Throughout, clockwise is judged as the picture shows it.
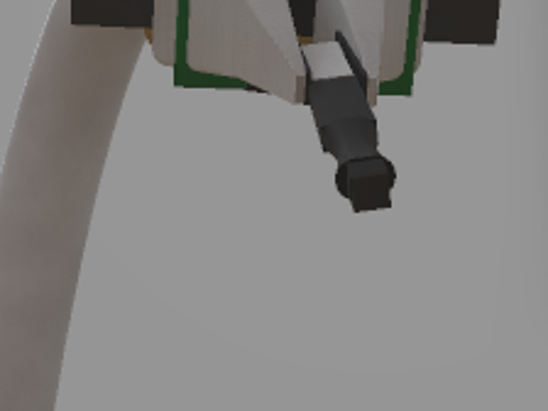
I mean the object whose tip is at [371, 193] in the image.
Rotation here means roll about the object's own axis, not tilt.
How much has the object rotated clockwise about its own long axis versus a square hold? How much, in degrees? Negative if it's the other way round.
-11
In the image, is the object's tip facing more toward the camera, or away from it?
Toward
